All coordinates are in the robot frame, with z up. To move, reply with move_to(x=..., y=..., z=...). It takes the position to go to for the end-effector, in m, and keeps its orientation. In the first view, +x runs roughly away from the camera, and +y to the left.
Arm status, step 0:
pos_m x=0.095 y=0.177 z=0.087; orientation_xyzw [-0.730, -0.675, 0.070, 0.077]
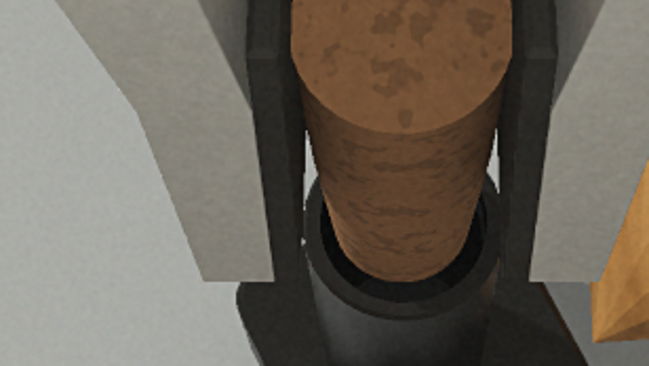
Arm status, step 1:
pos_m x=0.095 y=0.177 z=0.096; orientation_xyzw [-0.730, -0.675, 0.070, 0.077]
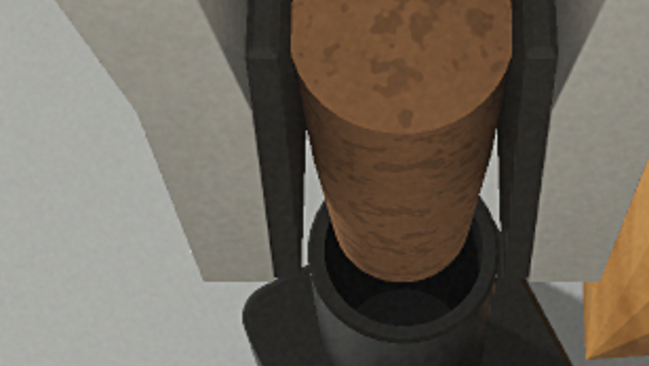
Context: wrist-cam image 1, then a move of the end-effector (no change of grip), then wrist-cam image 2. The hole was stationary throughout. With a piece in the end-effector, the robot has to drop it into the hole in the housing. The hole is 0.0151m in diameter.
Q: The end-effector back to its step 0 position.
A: move_to(x=0.095, y=0.177, z=0.087)
